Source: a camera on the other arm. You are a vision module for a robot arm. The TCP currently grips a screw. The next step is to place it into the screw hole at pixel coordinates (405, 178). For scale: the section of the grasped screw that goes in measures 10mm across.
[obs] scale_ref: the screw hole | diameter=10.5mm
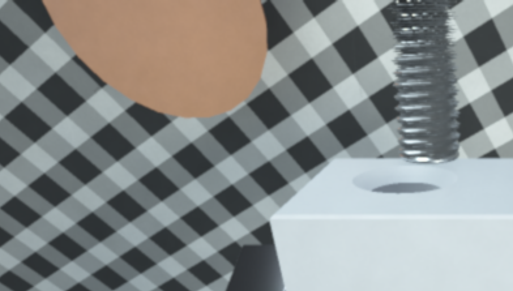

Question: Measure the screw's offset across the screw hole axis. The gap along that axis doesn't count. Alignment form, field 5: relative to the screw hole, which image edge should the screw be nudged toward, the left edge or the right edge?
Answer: Left edge
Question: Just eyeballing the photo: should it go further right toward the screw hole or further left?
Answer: It should go further left.
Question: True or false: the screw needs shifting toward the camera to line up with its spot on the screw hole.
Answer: True
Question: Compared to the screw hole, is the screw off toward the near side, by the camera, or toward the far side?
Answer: Toward the far side, 12 mm.
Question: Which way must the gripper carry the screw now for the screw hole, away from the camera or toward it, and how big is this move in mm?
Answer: Toward the camera, 12 mm.
